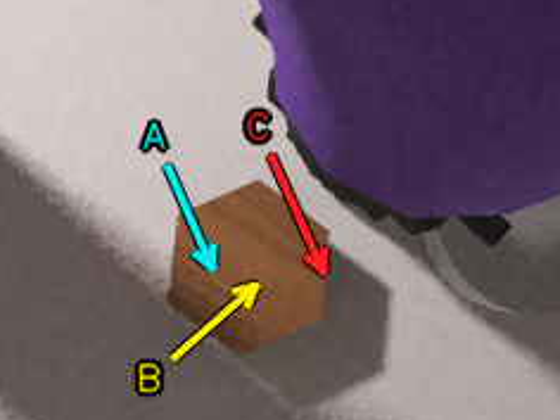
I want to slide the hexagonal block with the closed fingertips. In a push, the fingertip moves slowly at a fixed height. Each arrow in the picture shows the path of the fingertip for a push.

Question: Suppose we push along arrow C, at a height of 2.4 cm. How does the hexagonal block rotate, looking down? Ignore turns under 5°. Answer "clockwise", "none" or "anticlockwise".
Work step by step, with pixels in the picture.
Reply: The push goes from (271, 156) to (323, 271).
In the picture, it goes mostly down.
The center of mass is at (248, 268).
The push's line passes right of the center of mass.
Pushing down, right of the center of mass, turns it clockwise.
Answer: clockwise
